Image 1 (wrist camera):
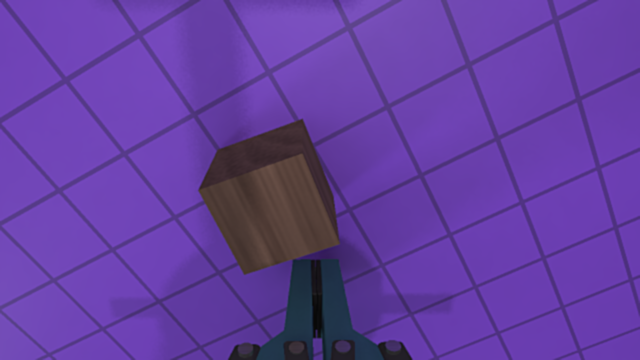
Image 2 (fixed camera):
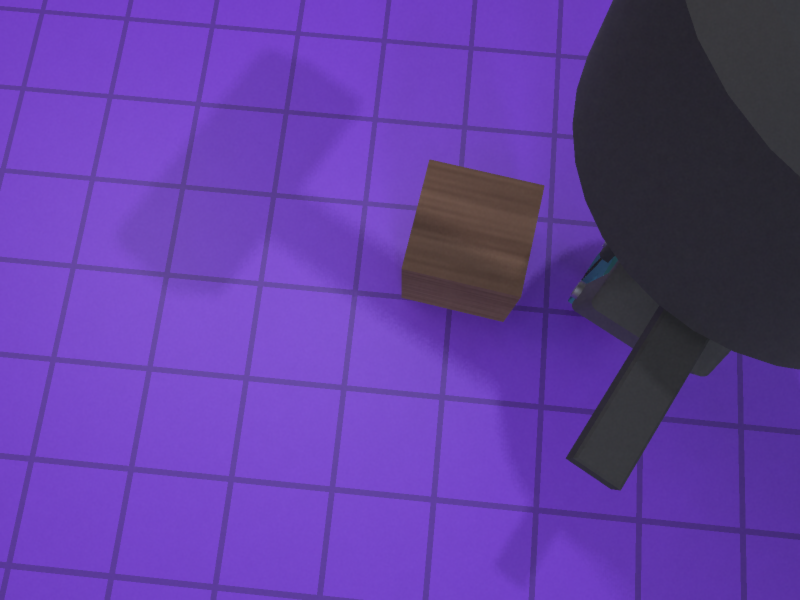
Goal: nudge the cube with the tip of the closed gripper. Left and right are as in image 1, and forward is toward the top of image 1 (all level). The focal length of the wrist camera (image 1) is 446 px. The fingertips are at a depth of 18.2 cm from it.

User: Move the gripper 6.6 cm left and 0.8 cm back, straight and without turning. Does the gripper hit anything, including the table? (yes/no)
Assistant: no

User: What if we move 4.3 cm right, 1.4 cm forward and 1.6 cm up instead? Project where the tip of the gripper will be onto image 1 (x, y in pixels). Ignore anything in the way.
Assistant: (433, 274)
